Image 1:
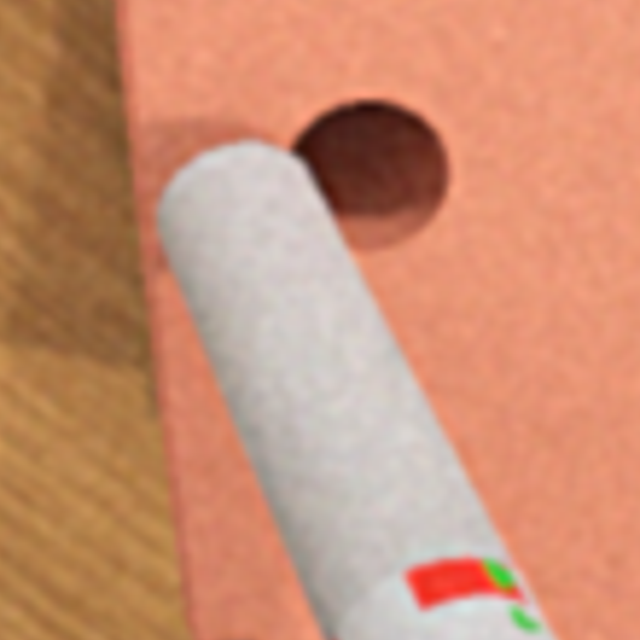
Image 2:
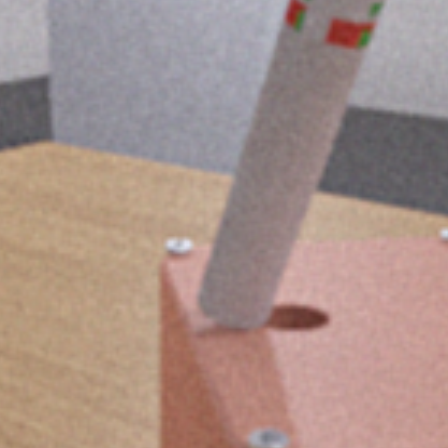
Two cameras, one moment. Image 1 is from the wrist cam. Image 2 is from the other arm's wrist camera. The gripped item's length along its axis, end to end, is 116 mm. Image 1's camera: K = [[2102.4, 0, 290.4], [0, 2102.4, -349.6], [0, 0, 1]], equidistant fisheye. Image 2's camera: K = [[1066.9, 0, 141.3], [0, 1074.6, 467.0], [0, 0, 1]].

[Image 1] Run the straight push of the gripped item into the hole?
Not yet. Swing the gripped item's tail end 12.2° left and 13.6° closer to the camera, pivoting on its tip. Move the gripped item 13.1 mm right. Then guide it straight in.
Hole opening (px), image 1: (366, 176)
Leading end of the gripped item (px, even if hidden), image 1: (233, 204)
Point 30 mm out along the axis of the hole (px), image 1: (394, 314)
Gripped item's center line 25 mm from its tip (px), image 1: (307, 365)
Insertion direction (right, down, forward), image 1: [-0.04, -0.15, 0.99]
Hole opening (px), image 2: (291, 317)
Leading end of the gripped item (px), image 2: (230, 310)
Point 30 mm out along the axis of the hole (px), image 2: (300, 171)
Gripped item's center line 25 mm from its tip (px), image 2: (267, 201)
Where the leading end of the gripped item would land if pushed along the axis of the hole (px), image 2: (230, 321)
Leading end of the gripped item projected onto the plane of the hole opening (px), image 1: (232, 194)
